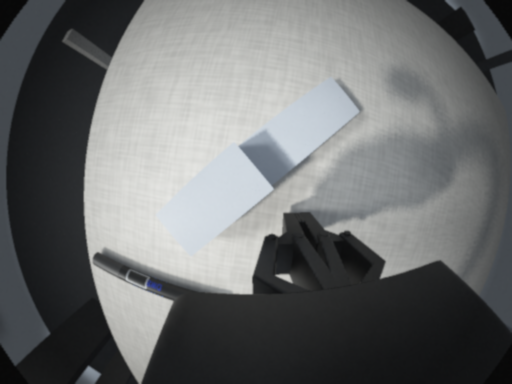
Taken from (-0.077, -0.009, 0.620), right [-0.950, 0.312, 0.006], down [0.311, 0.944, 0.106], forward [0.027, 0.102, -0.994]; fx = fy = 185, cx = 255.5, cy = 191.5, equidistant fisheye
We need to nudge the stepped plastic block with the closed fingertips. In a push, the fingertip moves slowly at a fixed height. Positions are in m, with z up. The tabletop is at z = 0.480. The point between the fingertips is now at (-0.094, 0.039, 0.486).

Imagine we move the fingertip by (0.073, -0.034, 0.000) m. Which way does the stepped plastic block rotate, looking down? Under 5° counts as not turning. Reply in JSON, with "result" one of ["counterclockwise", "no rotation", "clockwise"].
{"result": "clockwise"}

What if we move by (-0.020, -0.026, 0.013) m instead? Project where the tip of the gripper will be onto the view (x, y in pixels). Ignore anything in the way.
(316, 187)
